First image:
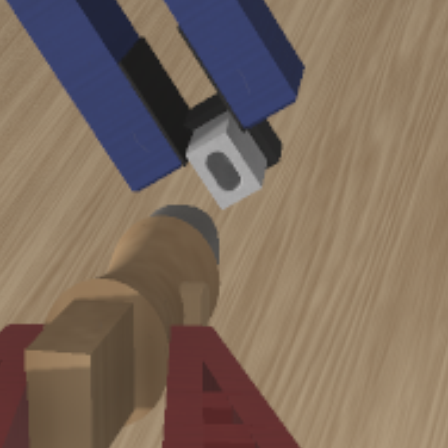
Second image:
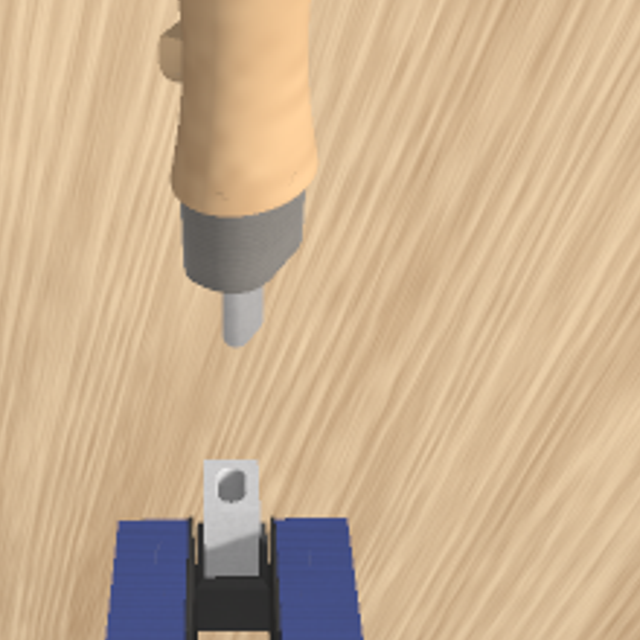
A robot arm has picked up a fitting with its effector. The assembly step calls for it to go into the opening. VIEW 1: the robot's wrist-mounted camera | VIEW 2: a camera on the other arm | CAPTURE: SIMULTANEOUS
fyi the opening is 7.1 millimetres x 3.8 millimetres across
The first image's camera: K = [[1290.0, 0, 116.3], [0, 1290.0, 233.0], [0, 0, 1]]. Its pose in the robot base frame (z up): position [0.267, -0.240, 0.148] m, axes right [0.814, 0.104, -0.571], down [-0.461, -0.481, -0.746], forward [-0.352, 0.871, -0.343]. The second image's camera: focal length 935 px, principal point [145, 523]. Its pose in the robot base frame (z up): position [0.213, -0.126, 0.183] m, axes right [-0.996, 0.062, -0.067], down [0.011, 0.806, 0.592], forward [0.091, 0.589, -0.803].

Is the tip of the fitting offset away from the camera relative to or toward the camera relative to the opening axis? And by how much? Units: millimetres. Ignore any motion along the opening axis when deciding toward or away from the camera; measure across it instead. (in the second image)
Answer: 0 mm
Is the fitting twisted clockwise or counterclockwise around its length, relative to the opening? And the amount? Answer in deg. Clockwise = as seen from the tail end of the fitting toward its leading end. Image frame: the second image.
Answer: Clockwise, 31°
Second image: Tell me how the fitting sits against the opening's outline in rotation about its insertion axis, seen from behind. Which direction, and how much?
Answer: Clockwise, 31 degrees
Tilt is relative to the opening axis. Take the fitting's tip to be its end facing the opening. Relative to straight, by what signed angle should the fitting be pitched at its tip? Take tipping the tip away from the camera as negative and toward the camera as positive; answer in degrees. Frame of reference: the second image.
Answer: +10°
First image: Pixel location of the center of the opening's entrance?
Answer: [223, 171]
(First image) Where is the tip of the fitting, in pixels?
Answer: [198, 236]
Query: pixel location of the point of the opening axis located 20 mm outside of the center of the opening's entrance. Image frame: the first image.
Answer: [210, 218]
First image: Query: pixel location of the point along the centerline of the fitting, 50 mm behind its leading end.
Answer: [104, 354]
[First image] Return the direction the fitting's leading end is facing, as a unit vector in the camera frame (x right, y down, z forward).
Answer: [0.26, -0.25, 0.93]
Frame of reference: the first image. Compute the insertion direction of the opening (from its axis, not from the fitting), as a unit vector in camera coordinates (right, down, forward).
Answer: [0.17, -0.39, 0.91]
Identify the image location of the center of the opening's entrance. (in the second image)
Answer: [231, 484]
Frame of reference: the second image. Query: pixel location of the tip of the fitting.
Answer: [243, 331]
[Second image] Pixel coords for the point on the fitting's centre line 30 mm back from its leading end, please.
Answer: [244, 91]
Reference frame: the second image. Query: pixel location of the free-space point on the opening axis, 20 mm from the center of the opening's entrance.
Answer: [230, 363]
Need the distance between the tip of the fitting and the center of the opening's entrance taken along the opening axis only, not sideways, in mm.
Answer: 24 mm
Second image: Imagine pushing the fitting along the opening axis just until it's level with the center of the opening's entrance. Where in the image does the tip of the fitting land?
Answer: [242, 483]
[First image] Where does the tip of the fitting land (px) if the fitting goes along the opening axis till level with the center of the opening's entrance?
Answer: [216, 177]
